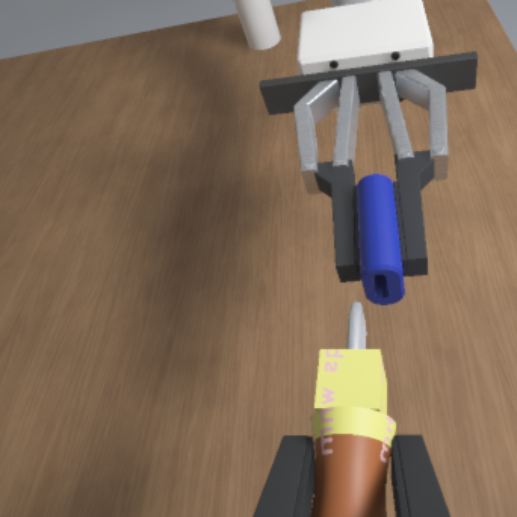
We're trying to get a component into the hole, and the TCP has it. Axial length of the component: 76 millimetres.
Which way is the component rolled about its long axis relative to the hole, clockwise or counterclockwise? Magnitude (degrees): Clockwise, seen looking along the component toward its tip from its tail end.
clockwise, 1°
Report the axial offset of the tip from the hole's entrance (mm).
9.2 mm
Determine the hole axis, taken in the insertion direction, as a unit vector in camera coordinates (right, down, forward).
[-0.02, -0.75, 0.66]
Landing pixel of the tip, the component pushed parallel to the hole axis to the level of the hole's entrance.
x=357, y=288
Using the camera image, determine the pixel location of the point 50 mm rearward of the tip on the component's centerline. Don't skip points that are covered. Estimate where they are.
x=351, y=465
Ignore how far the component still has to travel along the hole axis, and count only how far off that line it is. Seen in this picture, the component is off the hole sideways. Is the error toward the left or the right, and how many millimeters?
Toward the left, 9.0 mm
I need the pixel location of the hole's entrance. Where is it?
x=380, y=286
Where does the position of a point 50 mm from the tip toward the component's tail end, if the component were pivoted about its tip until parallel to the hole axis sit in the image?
x=363, y=466
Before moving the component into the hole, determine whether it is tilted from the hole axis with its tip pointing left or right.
right
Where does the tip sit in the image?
x=358, y=310
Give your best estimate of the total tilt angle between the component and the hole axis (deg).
4°
